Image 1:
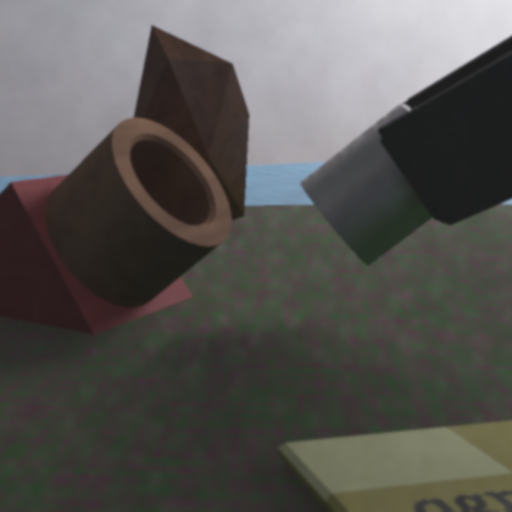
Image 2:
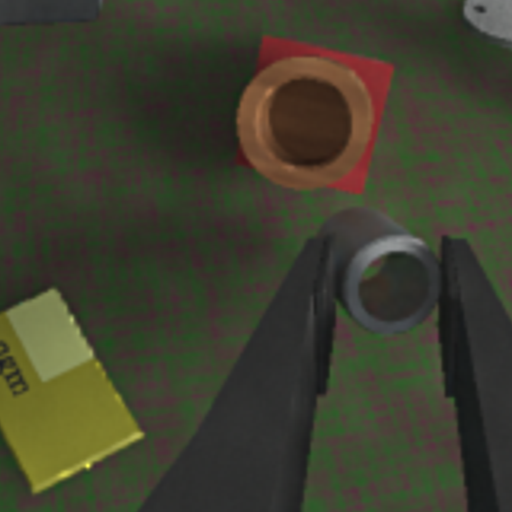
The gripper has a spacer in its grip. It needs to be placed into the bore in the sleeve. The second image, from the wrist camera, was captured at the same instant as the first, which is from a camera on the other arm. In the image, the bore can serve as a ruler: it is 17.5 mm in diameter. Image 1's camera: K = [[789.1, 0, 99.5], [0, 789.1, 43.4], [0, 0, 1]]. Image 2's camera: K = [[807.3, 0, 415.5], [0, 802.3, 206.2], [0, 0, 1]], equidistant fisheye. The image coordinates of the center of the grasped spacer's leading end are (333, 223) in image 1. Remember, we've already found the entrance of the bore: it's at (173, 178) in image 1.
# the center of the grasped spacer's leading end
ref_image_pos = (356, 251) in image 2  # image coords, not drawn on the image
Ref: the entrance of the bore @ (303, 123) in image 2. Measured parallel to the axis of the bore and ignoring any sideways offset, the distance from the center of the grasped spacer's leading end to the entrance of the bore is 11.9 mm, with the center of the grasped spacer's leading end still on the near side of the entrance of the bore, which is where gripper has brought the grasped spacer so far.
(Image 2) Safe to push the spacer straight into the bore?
No. Tilt the spacer's tail end 19° to the left and 2° toward the top of the picture, pivoting on its leading end. Move the spacer 11 mm to the left and 23 mm toward the top of the picture. Then slide it straight in.
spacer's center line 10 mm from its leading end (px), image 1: (381, 186)
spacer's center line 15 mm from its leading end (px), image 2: (381, 275)
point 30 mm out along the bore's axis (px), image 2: (283, 141)
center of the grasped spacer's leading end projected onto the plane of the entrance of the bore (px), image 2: (358, 236)
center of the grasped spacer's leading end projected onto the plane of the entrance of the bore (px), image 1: (283, 261)
